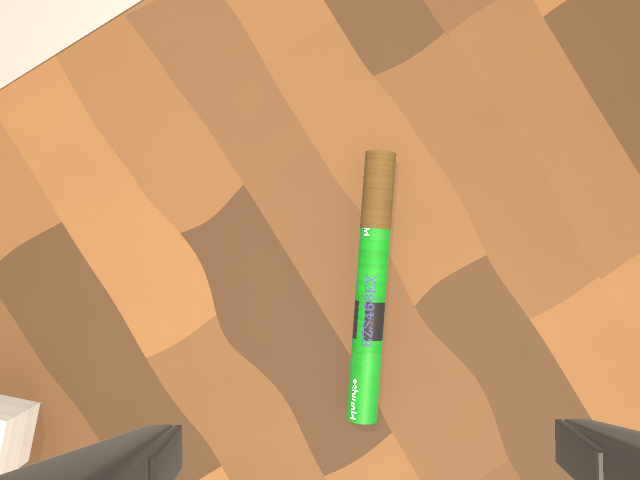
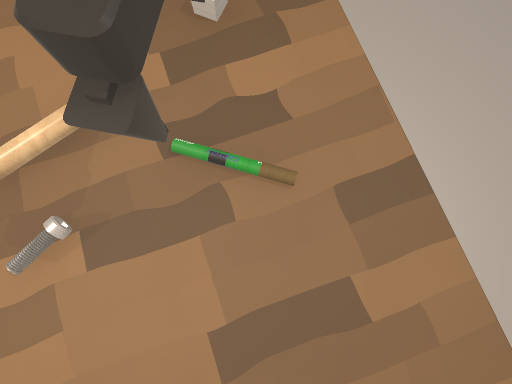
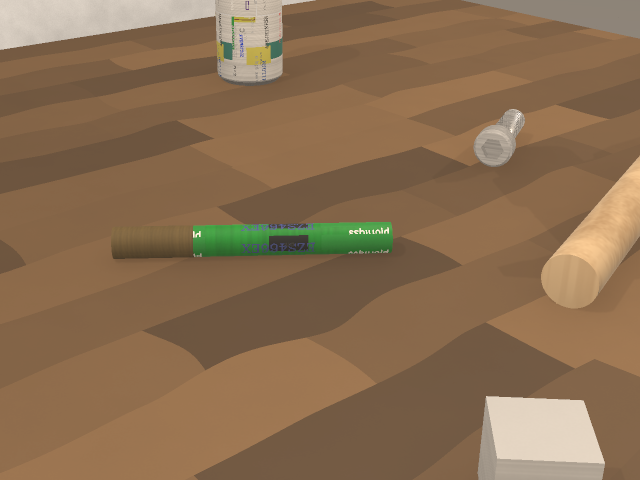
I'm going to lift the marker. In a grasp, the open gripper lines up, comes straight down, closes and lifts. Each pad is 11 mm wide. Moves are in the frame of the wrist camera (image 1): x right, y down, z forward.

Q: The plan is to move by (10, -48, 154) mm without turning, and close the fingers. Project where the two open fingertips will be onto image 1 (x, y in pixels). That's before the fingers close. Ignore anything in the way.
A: (272, 250) and (452, 246)

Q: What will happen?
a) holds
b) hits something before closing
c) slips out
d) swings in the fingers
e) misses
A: a
